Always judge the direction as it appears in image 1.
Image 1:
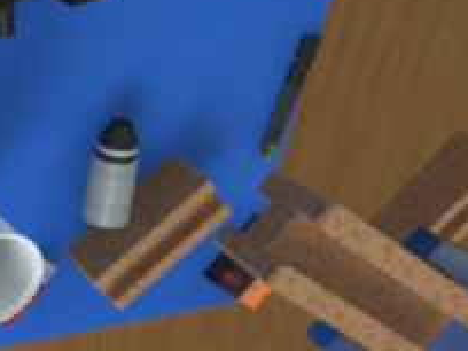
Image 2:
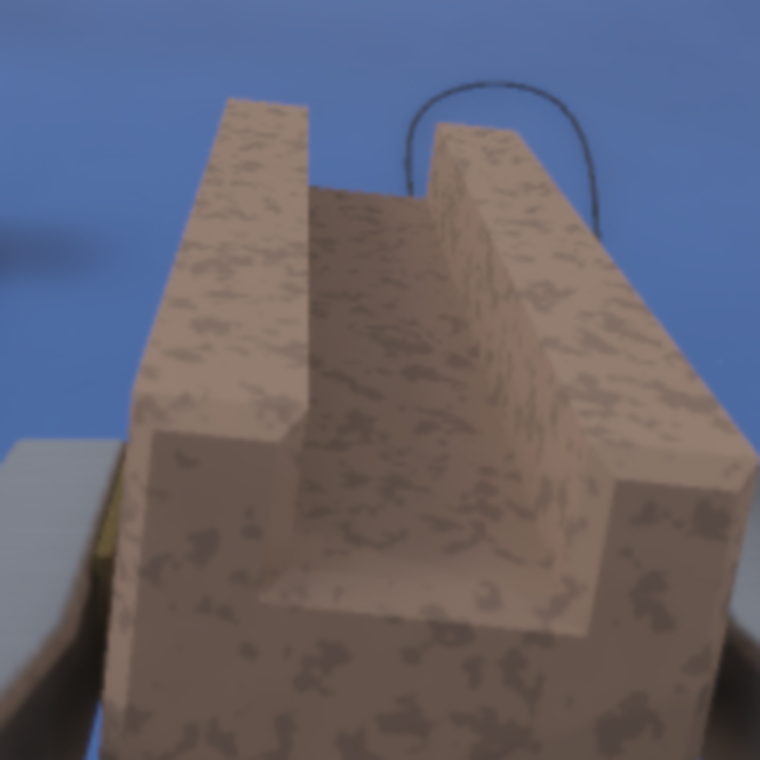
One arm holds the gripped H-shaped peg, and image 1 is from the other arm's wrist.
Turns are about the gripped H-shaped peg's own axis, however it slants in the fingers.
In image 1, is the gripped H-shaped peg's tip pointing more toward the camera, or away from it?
Toward
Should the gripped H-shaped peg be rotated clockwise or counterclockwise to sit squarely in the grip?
Clockwise
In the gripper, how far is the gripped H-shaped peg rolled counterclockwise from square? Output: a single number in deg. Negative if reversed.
7
